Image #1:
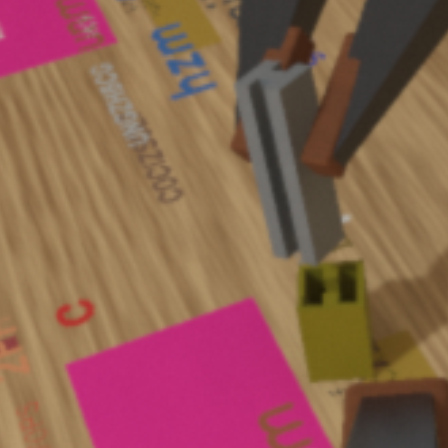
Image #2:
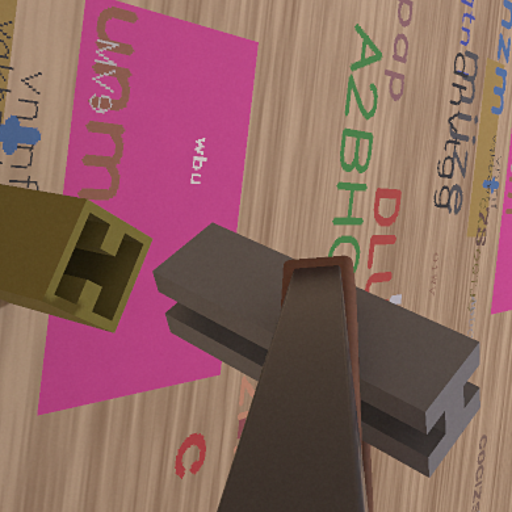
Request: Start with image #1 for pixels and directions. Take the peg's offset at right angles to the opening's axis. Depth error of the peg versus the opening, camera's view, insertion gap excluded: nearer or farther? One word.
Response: nearer

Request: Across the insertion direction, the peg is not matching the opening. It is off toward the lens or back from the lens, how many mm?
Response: Toward the lens, 2 mm.

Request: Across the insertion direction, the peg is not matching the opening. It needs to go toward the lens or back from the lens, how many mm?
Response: Back from the lens, 2 mm.

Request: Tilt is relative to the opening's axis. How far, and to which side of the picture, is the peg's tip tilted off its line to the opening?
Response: 2° to the right

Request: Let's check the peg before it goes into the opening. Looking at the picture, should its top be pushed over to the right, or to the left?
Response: Right

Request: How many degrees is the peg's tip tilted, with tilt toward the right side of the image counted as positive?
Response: 2°

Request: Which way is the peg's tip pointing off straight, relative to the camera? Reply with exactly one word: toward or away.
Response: toward

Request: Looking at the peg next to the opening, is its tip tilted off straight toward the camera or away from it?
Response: Its tip is tilted off toward the camera.

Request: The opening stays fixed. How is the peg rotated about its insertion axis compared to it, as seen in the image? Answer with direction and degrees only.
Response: clockwise 31 degrees

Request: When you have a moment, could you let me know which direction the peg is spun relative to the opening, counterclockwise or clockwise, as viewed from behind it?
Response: Clockwise

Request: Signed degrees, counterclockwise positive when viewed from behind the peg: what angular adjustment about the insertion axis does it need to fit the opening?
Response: +31

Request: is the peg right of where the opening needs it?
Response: no
